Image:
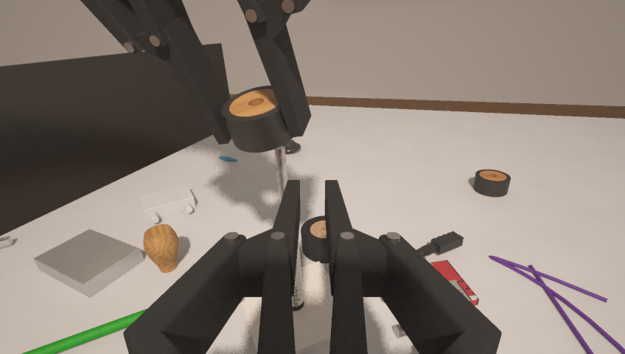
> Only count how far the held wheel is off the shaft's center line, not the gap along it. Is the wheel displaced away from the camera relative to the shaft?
No
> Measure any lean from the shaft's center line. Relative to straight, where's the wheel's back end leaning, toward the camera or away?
It's leaning toward the camera.
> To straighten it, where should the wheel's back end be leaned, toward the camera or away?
It should be leaned away from the camera.
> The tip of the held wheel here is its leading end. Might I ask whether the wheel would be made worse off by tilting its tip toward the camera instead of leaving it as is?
No
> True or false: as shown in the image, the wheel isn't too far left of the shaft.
False
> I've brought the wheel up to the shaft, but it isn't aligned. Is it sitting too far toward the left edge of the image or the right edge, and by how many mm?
The left edge, 6 mm
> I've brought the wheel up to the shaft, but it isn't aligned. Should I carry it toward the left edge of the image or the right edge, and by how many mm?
The right edge, 6 mm
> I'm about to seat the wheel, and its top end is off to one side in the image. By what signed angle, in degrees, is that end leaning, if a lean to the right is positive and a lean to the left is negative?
-9°
